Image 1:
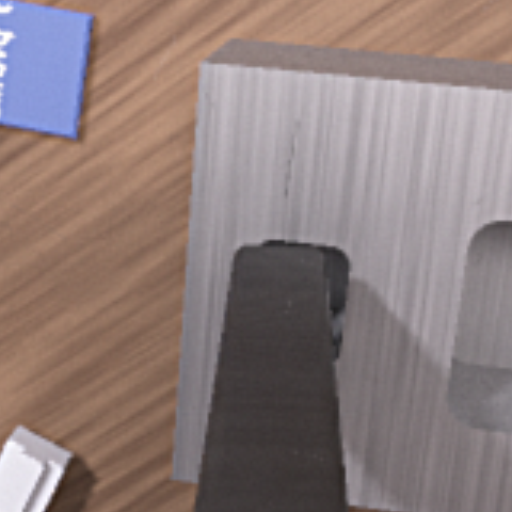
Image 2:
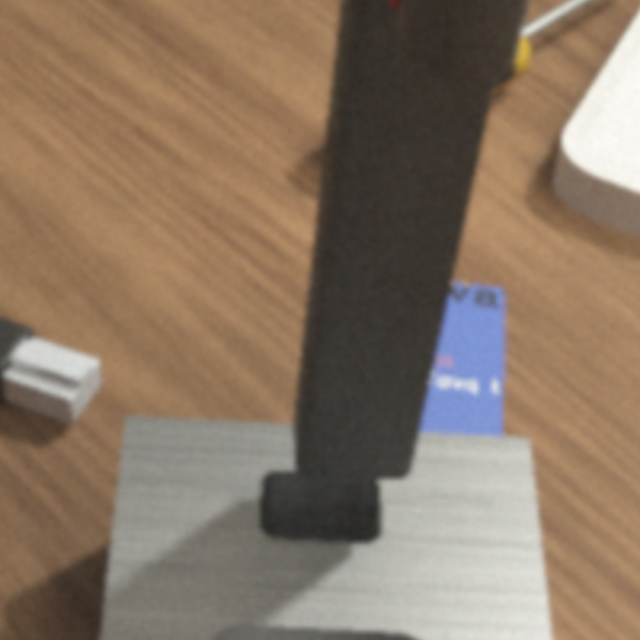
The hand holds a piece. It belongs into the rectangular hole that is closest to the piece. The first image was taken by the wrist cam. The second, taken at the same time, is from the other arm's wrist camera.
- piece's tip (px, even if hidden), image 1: (277, 303)
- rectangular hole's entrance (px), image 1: (297, 304)
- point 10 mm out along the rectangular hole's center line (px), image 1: (290, 326)
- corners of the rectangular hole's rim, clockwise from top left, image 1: (255, 237), (352, 248), (338, 369), (245, 357)
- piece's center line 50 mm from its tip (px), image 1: (272, 461)
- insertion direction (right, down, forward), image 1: [0.18, -0.28, 0.94]
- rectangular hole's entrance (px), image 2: (320, 506)
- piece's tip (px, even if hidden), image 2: (351, 449)
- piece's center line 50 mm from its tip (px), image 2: (388, 218)
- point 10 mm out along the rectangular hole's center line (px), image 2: (326, 464)
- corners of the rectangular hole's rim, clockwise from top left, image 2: (260, 468), (380, 475), (382, 544), (258, 538)
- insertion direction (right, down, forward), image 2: [-0.07, 0.62, 0.78]
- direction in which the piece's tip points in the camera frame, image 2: [-0.07, 0.54, 0.84]
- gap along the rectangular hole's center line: 11.6 mm
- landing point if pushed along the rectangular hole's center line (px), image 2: (344, 497)
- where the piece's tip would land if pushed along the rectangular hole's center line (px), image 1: (286, 279)

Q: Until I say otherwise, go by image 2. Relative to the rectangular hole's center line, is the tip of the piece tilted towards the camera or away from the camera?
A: away

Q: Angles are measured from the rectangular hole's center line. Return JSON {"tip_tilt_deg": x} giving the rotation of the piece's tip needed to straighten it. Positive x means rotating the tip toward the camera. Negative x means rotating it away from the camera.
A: {"tip_tilt_deg": 6}

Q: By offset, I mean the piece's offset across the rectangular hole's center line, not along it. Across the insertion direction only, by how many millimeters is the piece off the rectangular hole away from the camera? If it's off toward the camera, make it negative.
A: +2.4 mm

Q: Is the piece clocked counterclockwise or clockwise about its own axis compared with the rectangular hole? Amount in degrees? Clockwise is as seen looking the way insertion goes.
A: counterclockwise, 3°

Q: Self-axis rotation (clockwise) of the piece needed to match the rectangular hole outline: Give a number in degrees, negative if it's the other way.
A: 3
